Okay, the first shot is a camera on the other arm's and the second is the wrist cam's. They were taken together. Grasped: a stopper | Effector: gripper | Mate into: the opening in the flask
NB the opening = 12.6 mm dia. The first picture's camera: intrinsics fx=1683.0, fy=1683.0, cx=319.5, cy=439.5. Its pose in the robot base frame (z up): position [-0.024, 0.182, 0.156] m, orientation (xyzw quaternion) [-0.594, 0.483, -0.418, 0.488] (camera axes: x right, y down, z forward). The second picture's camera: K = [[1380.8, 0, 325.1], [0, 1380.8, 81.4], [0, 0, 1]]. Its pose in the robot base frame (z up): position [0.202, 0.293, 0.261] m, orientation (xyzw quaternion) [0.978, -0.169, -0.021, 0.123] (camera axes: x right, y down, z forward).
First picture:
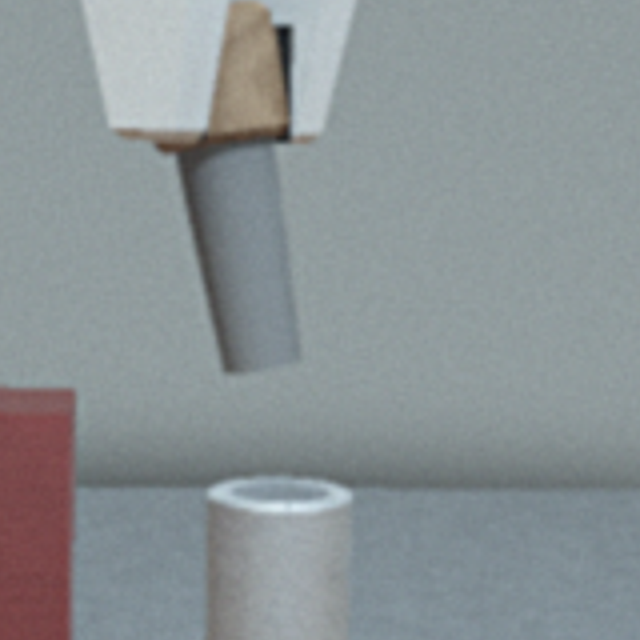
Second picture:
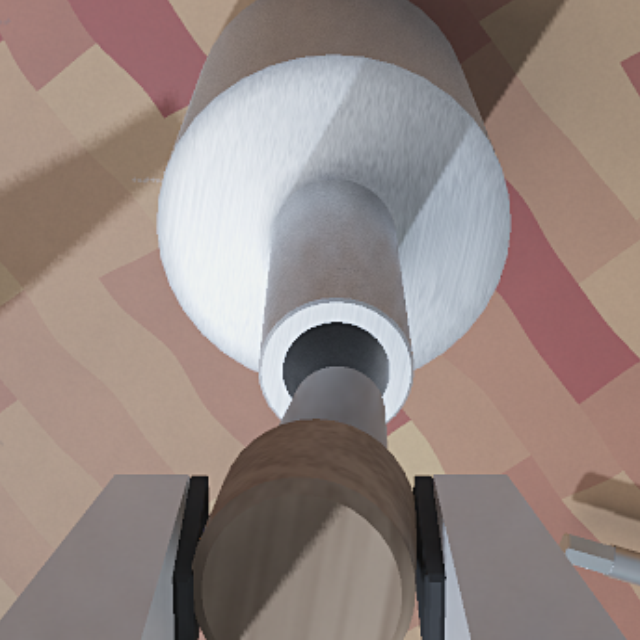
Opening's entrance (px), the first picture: (279, 492)
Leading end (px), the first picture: (263, 366)
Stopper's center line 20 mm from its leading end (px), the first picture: (234, 207)
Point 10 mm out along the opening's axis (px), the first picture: (281, 413)
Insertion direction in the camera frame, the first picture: [-0.03, 0.98, 0.17]
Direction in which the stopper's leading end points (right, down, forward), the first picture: [0.17, 0.98, 0.14]
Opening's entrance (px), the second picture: (336, 371)
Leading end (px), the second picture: (338, 413)
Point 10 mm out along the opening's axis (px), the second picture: (336, 412)
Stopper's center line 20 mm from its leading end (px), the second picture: (324, 480)
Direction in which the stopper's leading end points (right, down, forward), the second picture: [0.07, -0.07, 1.00]
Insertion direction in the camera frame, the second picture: [0.00, -0.25, 0.97]
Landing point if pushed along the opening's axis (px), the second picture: (336, 348)
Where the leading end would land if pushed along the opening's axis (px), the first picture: (260, 489)
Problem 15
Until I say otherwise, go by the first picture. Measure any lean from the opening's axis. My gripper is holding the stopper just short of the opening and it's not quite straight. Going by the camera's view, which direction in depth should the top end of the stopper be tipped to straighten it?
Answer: Toward the camera
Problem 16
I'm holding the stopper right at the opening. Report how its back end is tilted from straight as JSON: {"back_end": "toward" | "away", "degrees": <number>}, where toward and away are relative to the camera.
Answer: {"back_end": "away", "degrees": 2}
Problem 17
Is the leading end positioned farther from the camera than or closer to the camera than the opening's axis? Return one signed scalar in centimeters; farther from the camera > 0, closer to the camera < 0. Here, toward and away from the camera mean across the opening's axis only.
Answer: 0.2
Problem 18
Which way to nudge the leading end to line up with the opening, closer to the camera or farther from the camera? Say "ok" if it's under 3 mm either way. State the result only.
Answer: ok
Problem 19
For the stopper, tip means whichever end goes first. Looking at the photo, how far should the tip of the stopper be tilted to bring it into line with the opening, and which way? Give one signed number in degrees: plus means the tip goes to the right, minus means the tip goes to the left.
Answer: -11°
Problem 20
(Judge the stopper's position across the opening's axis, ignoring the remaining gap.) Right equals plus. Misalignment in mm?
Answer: -2 mm
